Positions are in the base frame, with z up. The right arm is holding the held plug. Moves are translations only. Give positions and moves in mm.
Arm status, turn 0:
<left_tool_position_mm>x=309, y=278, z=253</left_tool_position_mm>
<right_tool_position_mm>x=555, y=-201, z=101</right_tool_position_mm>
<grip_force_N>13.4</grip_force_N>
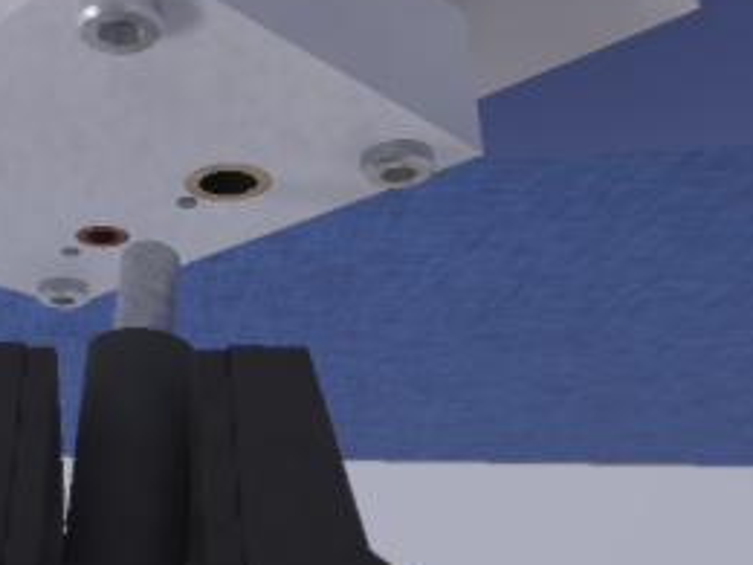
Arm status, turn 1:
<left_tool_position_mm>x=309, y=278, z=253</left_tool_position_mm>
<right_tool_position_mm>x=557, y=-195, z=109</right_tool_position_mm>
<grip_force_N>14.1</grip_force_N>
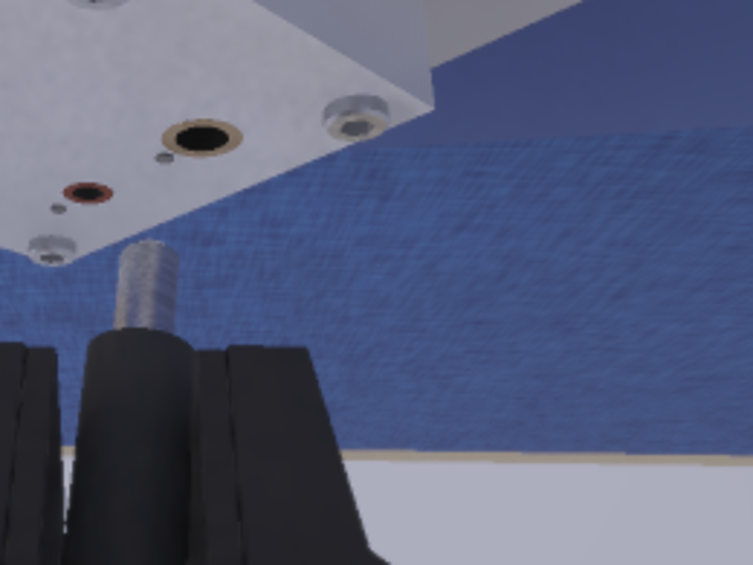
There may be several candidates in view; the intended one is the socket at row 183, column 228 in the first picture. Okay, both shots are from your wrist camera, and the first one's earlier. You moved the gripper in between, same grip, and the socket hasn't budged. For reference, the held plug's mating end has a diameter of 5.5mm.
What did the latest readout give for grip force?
14.1 N
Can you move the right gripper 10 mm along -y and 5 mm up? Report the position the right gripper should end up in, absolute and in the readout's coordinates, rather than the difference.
x=557, y=-205, z=114
